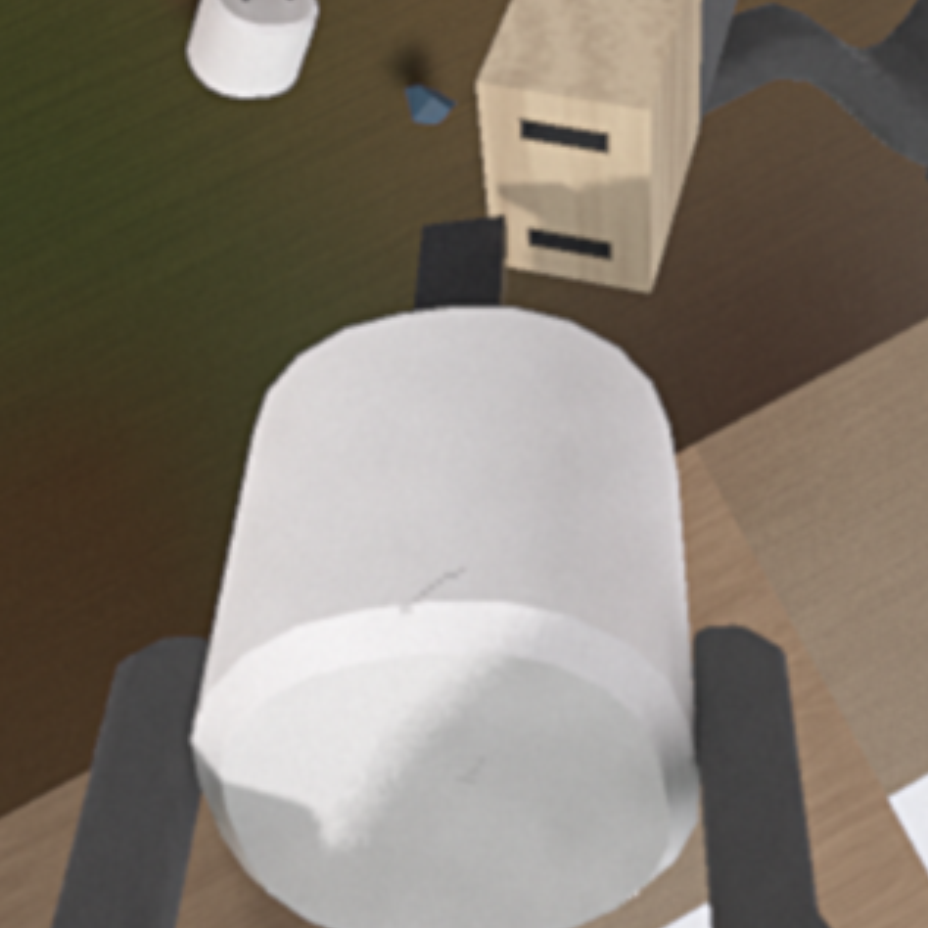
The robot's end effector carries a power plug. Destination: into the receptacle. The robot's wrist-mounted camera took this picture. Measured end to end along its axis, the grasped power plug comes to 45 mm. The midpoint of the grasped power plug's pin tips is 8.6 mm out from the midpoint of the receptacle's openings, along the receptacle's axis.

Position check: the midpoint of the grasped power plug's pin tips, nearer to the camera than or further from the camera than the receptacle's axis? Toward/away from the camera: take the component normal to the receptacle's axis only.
Further
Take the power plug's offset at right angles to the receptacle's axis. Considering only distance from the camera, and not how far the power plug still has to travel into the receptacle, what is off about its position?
It is too far from the camera
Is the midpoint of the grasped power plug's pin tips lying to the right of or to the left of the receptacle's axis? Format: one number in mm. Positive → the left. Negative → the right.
3.7
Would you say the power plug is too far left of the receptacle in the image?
Yes
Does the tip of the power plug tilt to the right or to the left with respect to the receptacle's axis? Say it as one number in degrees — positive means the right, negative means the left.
-11
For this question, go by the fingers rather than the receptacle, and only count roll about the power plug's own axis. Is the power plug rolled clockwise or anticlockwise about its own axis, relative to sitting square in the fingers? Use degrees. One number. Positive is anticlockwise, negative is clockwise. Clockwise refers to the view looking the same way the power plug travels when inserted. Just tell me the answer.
8
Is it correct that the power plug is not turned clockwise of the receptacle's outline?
Yes
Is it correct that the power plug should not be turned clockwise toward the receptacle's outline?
No
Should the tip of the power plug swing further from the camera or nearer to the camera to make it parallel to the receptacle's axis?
Nearer
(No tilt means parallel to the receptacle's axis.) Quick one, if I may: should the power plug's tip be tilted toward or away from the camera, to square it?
Toward
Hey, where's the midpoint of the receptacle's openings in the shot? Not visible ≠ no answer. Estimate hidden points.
[567, 191]
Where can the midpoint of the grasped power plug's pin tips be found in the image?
[481, 288]
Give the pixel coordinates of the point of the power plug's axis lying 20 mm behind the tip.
[469, 479]
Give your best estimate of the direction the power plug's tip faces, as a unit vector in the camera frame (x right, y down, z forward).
[-0.03, -0.52, 0.85]
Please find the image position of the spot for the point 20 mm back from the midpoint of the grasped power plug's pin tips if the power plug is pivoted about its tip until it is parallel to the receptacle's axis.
[396, 509]
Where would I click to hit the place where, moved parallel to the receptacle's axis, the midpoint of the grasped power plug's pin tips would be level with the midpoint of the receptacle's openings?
[512, 207]
